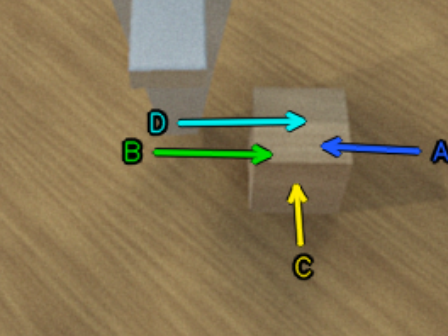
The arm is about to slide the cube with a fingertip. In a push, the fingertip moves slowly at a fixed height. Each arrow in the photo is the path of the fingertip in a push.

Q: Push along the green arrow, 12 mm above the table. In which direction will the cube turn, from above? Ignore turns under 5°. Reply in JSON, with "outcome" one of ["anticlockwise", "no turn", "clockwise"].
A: {"outcome": "no turn"}
